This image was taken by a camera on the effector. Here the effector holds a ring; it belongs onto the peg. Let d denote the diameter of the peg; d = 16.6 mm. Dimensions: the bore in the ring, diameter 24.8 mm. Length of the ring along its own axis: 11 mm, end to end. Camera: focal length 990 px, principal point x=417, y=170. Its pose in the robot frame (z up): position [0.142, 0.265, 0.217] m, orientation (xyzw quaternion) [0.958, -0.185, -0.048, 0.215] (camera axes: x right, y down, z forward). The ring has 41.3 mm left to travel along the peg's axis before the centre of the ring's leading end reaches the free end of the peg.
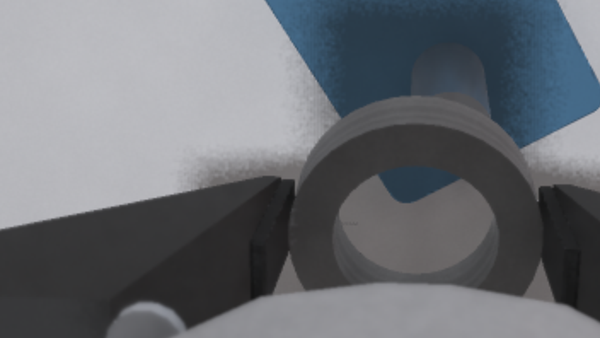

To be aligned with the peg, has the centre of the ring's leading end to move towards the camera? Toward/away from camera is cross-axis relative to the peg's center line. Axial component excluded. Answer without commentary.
no
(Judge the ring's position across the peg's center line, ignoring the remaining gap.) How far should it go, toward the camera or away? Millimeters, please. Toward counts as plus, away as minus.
-4.7 mm
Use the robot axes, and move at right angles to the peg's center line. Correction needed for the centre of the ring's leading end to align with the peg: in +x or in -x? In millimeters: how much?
4.1 mm +x
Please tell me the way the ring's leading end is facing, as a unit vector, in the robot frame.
[-0.01, 0.00, -1.00]
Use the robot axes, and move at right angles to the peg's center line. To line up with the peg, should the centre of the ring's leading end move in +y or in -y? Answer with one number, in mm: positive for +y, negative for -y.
-6.6
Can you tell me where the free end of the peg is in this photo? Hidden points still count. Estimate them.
x=450, y=131
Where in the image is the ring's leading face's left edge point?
x=297, y=208
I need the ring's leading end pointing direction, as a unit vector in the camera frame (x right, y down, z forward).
[0.00, -0.43, 0.90]
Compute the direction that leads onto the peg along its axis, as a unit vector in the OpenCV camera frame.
[0.01, -0.43, 0.90]
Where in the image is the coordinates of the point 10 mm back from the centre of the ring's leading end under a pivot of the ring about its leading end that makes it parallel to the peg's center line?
x=415, y=237
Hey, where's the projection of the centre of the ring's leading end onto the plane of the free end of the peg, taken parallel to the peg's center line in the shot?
x=418, y=109
